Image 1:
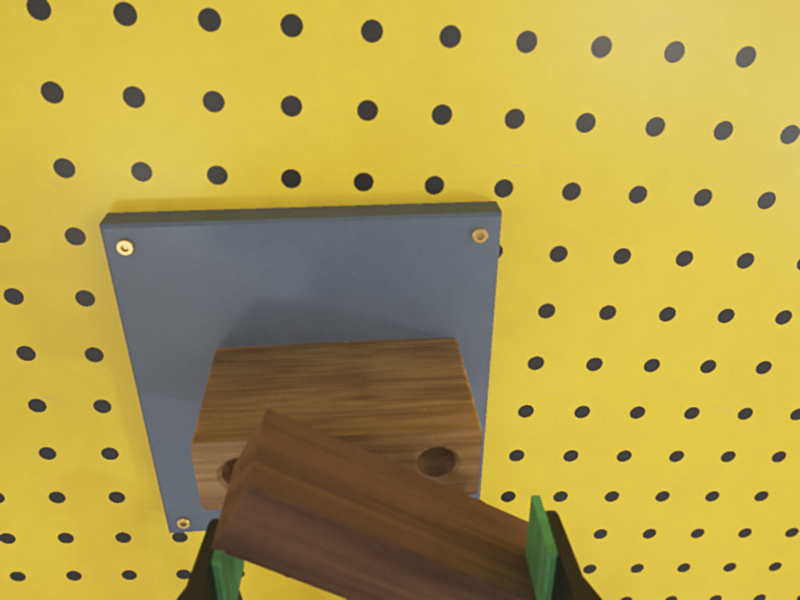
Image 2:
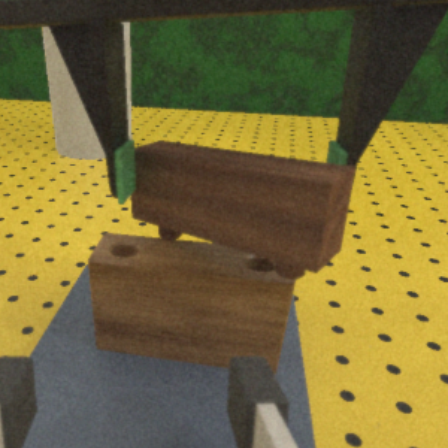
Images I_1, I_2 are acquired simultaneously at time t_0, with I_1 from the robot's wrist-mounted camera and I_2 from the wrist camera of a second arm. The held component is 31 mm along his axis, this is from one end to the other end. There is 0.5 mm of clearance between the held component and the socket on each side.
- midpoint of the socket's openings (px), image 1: (340, 470)
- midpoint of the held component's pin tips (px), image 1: (387, 473)
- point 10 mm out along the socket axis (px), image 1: (340, 502)
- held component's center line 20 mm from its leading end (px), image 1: (389, 538)
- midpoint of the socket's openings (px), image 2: (190, 255)
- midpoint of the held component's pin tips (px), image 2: (224, 252)
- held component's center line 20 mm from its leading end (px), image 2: (226, 193)
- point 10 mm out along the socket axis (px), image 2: (191, 228)
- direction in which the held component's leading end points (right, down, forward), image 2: [0.04, 0.90, 0.44]
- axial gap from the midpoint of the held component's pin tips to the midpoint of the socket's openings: 2.2 mm
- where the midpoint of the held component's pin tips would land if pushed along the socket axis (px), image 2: (223, 258)
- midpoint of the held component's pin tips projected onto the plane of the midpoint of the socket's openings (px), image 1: (387, 467)
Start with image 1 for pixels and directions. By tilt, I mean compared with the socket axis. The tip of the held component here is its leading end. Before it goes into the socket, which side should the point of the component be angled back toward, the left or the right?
It should be angled back toward the left.
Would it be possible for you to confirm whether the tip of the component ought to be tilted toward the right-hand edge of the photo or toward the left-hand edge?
It ought to be tilted toward the left-hand edge.
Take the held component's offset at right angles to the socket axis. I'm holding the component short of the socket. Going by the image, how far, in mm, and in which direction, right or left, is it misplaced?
10.8 mm, right
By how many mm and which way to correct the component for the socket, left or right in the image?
10.8 mm left
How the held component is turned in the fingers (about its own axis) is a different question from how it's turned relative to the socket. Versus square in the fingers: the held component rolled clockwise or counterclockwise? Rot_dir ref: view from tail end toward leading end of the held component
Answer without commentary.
clockwise
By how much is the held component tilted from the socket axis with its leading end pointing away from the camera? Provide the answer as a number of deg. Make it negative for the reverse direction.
4
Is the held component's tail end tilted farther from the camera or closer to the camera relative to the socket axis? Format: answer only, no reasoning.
closer
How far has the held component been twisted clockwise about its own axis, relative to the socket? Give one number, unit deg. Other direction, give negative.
30
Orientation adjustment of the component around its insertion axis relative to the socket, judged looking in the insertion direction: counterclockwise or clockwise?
counterclockwise
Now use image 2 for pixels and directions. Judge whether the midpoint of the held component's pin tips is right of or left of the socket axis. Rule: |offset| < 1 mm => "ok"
right
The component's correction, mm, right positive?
-10.7 mm
